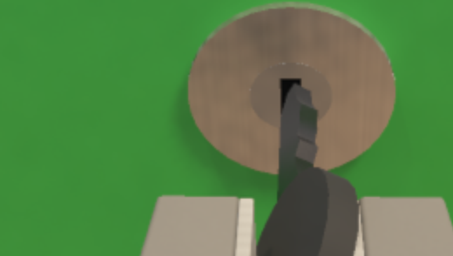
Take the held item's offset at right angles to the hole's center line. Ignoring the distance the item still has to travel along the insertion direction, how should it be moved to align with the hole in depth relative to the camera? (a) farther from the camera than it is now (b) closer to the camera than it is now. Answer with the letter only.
a
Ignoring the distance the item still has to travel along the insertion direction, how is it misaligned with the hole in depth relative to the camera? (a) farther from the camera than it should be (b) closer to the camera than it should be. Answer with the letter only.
b
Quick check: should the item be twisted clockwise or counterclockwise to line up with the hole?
counterclockwise
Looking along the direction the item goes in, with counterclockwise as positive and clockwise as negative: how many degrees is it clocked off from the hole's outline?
-29.2°
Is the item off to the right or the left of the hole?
It's off to the right.
